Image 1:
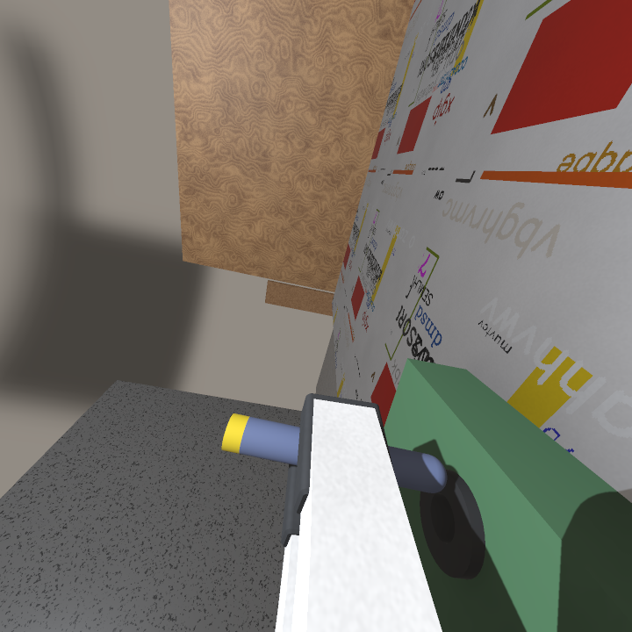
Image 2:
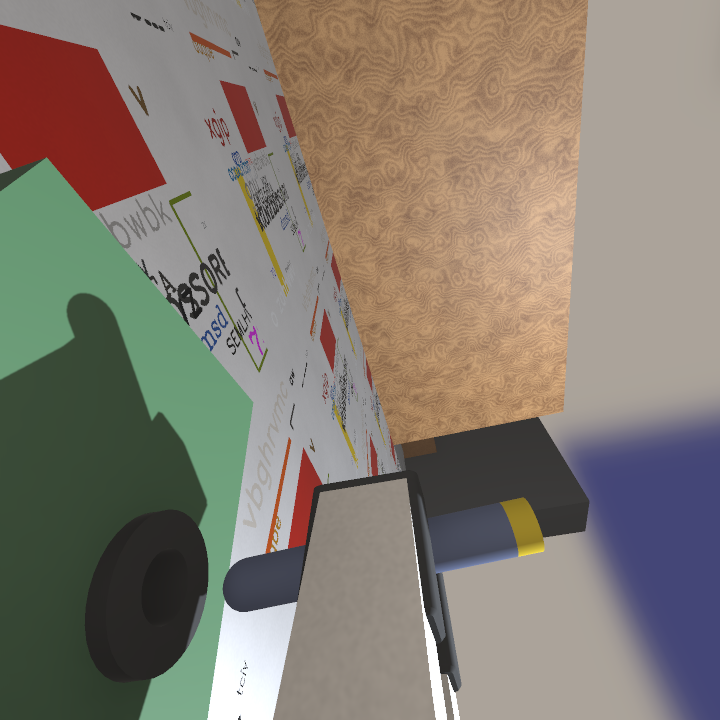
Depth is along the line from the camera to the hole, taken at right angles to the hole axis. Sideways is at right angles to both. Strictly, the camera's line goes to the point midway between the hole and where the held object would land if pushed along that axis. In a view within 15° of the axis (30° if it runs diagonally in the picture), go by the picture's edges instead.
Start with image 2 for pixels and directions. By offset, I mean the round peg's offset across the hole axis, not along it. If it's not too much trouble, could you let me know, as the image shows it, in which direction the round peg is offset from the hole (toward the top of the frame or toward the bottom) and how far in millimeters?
Toward the bottom of the frame, 1.5 mm
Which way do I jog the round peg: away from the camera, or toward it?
toward
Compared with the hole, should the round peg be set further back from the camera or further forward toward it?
Further forward
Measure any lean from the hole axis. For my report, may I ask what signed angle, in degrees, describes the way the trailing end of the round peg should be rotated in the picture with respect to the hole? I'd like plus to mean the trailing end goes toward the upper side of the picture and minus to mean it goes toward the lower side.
-3°
